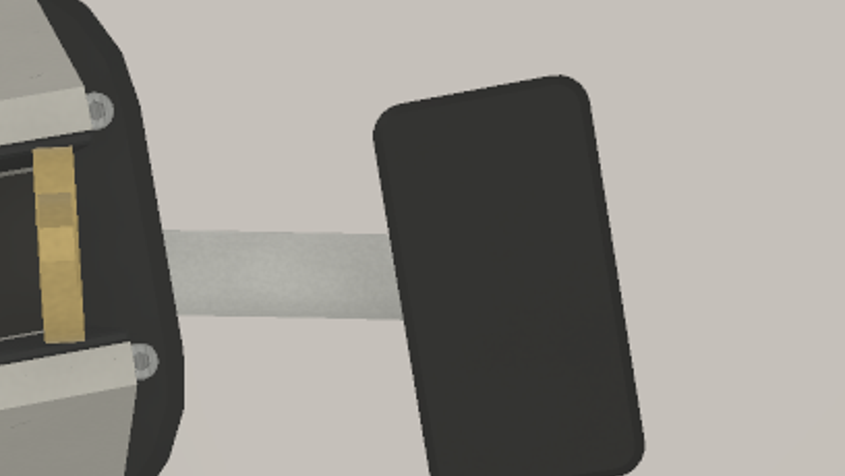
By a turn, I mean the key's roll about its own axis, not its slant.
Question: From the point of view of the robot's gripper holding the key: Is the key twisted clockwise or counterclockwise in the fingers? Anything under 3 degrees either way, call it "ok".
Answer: counterclockwise
